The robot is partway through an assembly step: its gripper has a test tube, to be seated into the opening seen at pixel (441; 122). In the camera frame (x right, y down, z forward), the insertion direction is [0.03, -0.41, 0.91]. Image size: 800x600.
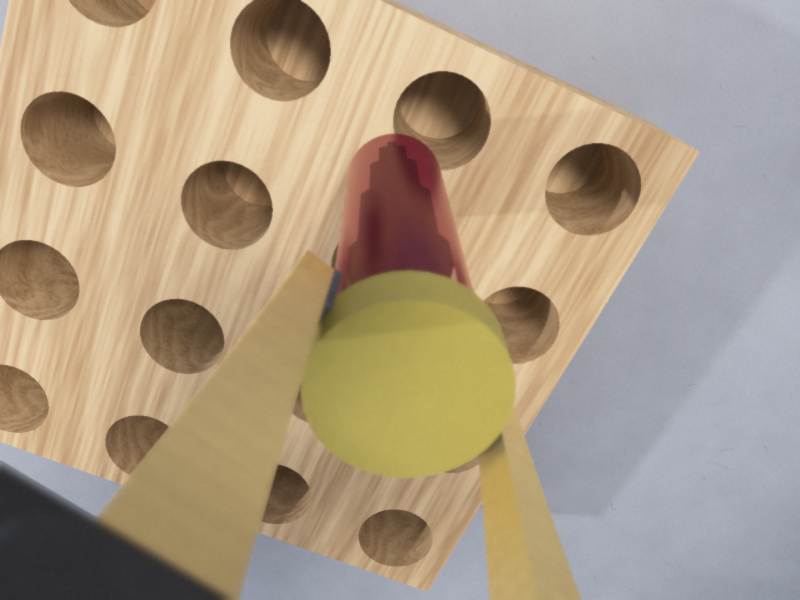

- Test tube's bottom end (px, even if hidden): (394, 179)
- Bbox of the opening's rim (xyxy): [392, 71, 490, 170]
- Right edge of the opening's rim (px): (490, 122)
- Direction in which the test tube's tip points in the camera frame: [-0.03, -0.46, 0.89]
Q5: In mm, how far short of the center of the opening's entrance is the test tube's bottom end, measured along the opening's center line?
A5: Hard to tell from nearly end-on: probably 0 to 13 mm. A look from the side would help.
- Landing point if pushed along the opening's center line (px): (394, 177)
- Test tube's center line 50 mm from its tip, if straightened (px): (385, 233)
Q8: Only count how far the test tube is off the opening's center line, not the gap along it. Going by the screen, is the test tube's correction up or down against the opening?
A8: The correction is up on the screen.
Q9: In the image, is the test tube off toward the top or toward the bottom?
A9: Bottom
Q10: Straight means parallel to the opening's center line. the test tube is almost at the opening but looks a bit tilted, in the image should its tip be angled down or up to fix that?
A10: its tip should be angled down.
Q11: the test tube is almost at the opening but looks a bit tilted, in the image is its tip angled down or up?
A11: its tip is angled up.
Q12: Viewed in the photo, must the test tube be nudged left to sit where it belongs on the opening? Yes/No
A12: No
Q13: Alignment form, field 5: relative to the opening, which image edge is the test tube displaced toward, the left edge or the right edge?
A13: Left edge
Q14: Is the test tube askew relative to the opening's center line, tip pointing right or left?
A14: Left
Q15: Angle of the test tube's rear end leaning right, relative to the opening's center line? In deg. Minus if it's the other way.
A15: 4
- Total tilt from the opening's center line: 5°
